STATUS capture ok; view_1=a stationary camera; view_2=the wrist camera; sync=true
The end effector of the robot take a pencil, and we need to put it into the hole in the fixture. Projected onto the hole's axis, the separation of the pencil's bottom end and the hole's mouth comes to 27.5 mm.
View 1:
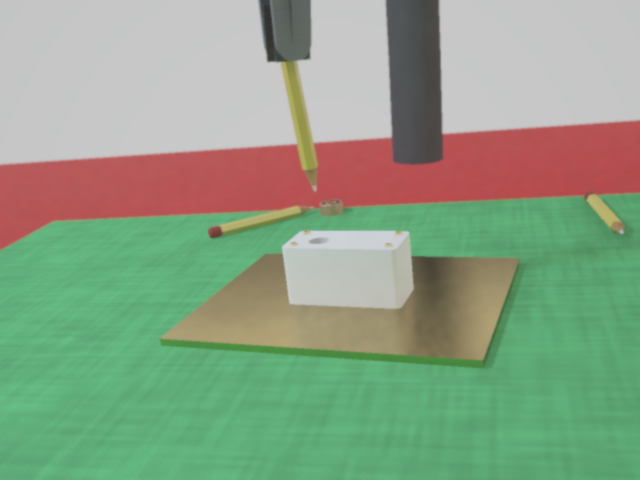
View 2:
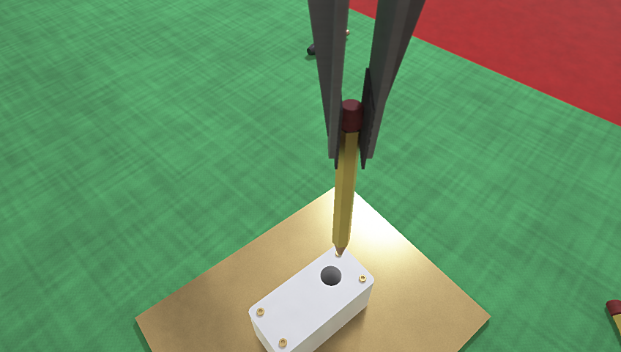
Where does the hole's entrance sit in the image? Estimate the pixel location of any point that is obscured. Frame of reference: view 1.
(319, 240)

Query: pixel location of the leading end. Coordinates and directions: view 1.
(315, 191)

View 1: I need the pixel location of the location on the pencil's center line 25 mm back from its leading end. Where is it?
(306, 147)

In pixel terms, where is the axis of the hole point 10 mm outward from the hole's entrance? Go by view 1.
(317, 223)

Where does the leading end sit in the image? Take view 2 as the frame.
(339, 256)

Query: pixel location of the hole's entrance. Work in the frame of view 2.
(331, 275)

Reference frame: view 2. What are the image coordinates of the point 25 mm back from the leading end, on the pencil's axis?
(342, 225)

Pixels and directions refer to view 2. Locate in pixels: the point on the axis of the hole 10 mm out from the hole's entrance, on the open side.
(331, 267)

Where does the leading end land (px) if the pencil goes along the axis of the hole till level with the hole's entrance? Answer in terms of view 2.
(336, 280)

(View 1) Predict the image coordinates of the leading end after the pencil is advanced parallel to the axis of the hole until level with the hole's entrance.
(320, 238)

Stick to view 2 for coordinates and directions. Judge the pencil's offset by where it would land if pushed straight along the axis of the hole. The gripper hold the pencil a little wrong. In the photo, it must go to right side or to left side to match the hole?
Left side

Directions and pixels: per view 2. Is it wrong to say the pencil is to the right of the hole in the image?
No

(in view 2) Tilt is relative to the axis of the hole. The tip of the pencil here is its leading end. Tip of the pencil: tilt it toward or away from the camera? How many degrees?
Away, 6°

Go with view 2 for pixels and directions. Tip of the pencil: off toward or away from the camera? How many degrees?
Toward, 6°

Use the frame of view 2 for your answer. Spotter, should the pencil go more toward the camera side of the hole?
No

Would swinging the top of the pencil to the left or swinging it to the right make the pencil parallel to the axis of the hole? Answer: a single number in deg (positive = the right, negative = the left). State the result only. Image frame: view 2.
1

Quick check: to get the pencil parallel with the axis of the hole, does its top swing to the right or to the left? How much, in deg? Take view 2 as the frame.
1° right
